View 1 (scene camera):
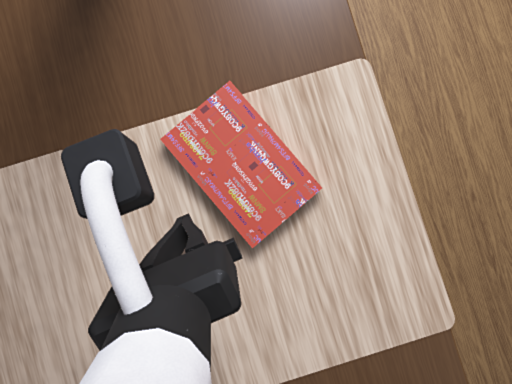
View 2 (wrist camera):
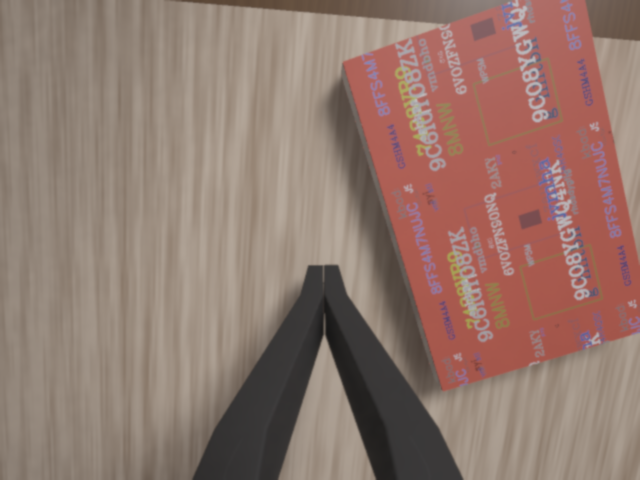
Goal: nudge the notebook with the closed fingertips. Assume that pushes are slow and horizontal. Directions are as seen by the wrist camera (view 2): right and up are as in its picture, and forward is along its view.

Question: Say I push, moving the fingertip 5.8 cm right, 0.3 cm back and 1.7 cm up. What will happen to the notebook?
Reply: It slides, and turns counterclockwise by about 5° (seen from above).
